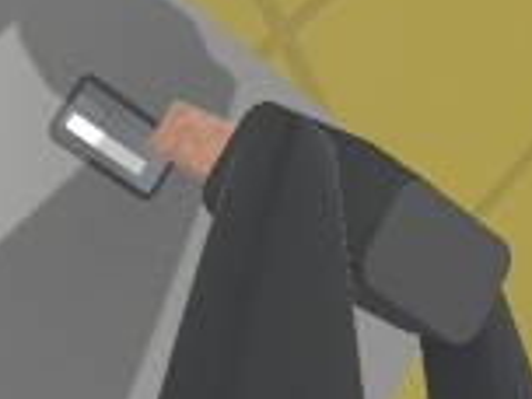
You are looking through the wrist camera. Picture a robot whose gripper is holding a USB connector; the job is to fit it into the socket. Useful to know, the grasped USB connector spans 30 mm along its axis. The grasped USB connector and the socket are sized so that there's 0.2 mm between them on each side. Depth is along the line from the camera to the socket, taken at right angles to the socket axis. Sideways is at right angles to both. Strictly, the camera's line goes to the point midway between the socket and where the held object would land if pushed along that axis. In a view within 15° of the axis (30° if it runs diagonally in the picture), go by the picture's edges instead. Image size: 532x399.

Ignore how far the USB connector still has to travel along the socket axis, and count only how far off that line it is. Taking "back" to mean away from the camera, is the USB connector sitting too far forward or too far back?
too far back
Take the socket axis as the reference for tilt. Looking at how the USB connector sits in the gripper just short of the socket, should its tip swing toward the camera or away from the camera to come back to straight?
Its tip should swing 2° toward the camera.
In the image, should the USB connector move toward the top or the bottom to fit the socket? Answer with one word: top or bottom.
bottom
